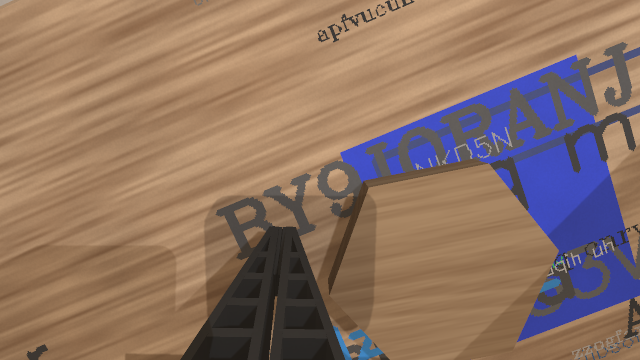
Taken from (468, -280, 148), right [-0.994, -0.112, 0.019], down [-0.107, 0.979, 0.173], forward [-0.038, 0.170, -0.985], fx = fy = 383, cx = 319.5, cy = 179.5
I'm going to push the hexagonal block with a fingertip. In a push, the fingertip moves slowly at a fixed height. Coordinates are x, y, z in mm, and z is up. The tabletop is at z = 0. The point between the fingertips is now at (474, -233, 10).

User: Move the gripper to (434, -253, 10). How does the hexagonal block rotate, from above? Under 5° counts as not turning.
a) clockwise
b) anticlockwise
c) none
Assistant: a
